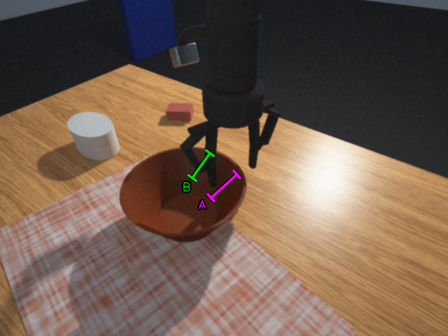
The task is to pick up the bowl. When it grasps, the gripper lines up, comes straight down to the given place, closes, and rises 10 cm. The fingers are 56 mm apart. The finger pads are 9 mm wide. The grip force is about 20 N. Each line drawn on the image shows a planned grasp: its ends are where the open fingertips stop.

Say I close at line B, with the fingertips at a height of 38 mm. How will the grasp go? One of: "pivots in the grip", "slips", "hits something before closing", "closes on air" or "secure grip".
pivots in the grip
